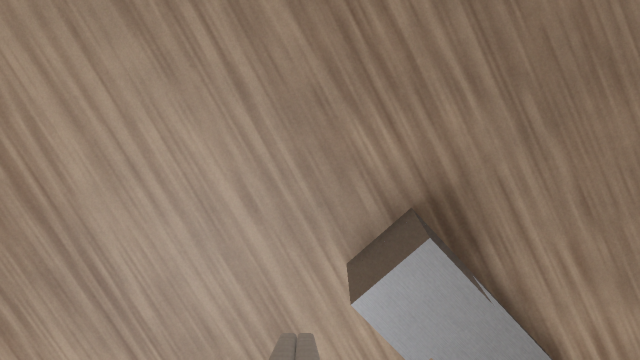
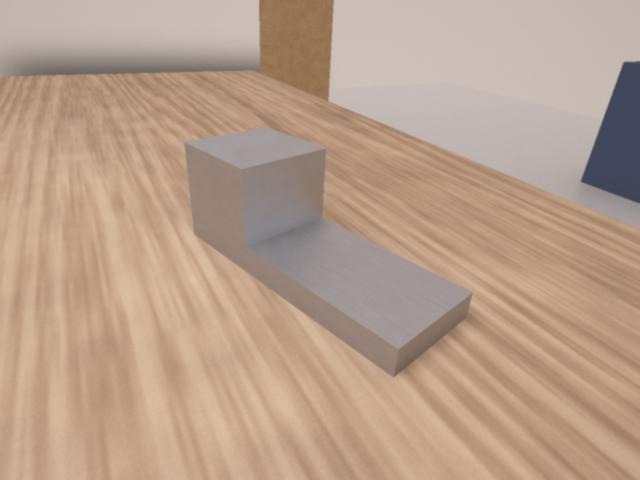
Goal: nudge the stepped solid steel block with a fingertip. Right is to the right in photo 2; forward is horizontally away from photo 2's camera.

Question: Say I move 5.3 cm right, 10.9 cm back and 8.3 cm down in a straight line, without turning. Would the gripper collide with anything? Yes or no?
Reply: No
